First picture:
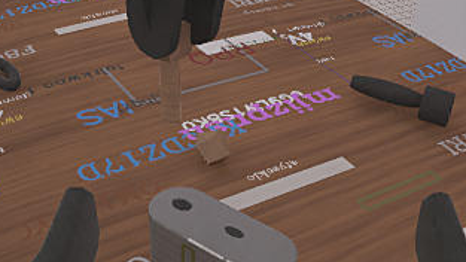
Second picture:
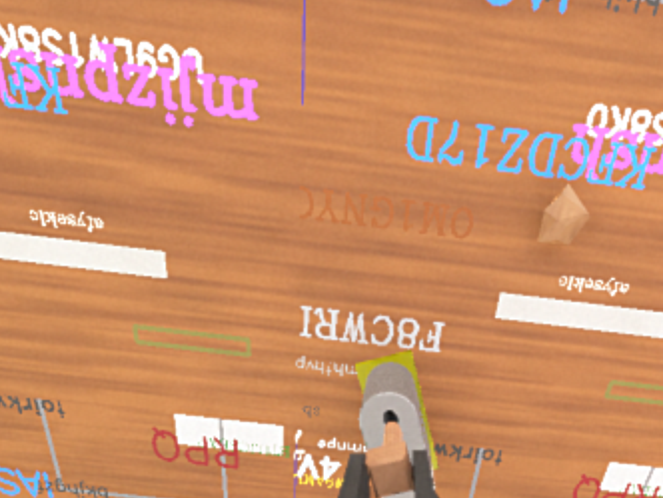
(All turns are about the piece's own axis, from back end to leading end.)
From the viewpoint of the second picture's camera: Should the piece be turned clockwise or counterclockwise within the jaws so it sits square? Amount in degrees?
clockwise, 11°
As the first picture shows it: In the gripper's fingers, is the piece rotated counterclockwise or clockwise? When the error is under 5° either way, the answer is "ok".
counterclockwise
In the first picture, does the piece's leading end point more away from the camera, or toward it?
away
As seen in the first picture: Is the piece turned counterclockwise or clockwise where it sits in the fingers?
counterclockwise
